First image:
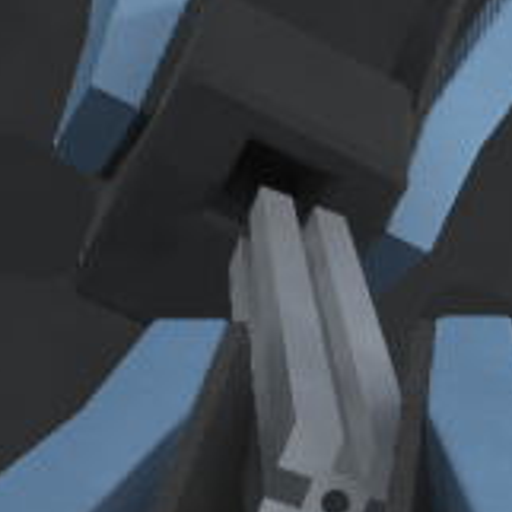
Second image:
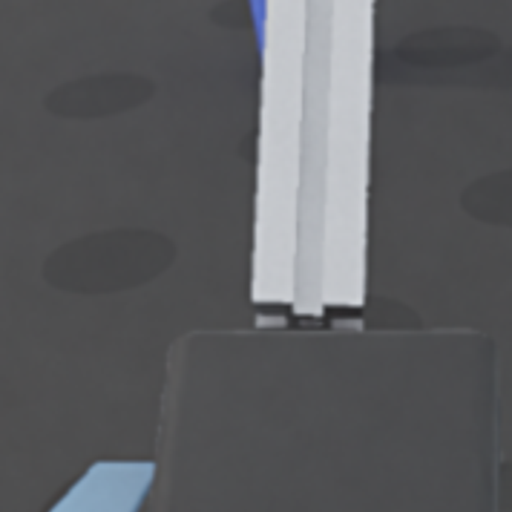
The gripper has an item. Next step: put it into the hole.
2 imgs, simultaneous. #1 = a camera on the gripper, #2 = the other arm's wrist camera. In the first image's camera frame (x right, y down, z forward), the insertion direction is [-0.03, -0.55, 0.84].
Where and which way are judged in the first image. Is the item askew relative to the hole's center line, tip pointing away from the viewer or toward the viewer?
Away

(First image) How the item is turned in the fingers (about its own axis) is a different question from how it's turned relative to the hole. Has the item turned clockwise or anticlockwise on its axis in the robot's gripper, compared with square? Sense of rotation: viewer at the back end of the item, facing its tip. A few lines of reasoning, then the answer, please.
Across its tip, its midline runs from (245, 226) to (328, 257)
Square in the fingers, that would run from (242, 244) to (331, 239)
So it's rolled about 24° clockwise
Final answer: Clockwise

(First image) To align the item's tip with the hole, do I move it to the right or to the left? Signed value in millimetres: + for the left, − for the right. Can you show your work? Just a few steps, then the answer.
Tip at (286, 241), hole at (268, 198)
Gap along the axis ≈ 8.2 mm
Pushed straight in, it lands at (292, 206)
Its miss has a component of 24.7 px to the right
Scale that way ≈ 8.69 px/mm
Offset = 24.7 / 8.69 = 2.8 mm
Final answer: 2.8

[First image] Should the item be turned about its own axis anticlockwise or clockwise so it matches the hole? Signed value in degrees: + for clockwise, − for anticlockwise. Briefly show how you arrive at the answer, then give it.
Across its tip, its midline runs from (245, 226) to (328, 257)
Matched to the hole, that would run from (246, 222) to (326, 261)
So it's rolled about 6° anticlockwise
Final answer: 6

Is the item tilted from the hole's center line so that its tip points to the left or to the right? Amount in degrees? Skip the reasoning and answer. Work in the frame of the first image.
Left, 5°

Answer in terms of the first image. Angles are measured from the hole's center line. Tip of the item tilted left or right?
Left
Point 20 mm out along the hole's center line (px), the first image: (252, 287)
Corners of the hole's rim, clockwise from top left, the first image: (247, 142), (330, 183), (289, 252), (207, 212)
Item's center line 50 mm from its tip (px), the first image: (313, 386)
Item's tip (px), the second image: (309, 322)
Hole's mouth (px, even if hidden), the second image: (335, 394)
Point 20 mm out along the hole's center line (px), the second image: (346, 231)
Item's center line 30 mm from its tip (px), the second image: (320, 42)
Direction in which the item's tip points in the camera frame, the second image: [0.00, 0.97, -0.26]
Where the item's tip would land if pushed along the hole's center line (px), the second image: (303, 392)
